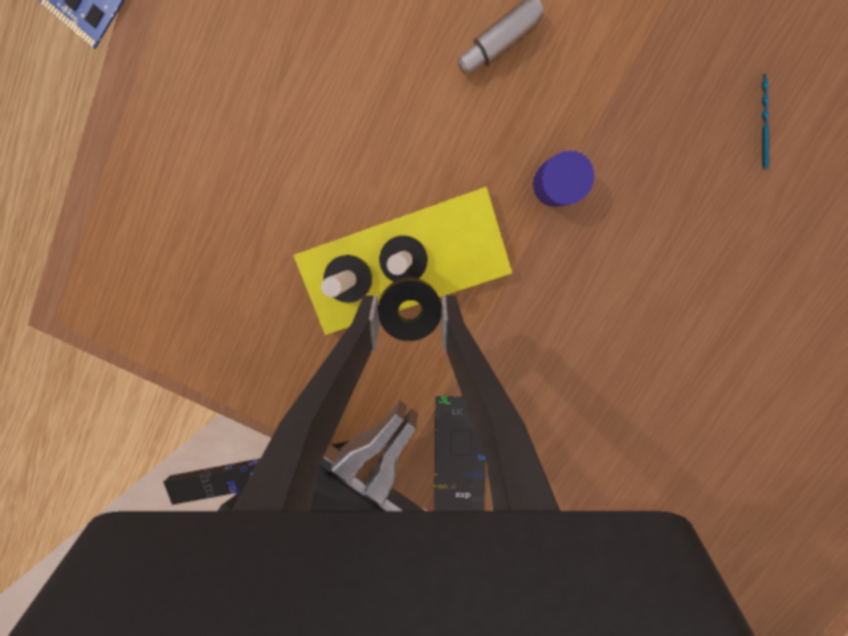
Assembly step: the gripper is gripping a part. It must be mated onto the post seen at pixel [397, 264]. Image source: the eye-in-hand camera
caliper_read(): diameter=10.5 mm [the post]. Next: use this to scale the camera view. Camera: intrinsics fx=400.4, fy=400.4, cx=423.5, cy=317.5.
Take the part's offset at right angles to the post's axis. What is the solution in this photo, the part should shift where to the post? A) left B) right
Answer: A
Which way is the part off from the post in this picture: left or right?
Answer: right
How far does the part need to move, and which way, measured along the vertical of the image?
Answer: 19.0 mm toward the top
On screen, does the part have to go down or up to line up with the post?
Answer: Up
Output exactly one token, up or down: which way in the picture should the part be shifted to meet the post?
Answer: up
